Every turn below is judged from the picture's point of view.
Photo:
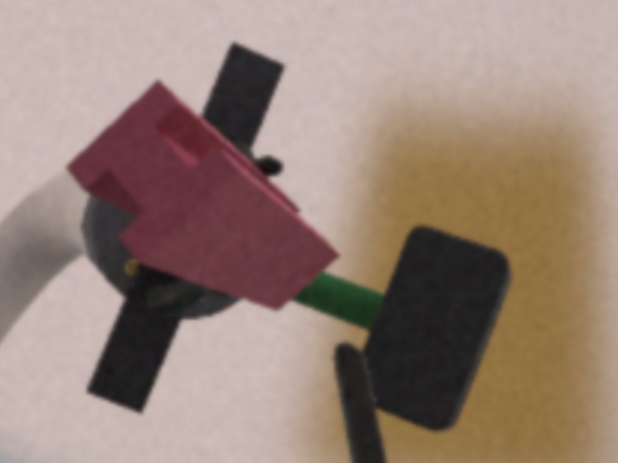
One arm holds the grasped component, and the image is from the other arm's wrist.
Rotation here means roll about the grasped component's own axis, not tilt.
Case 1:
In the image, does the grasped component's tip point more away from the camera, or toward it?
toward
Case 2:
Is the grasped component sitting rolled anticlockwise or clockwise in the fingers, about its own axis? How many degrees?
clockwise, 27°
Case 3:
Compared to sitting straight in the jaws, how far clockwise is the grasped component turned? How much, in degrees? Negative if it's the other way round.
+27
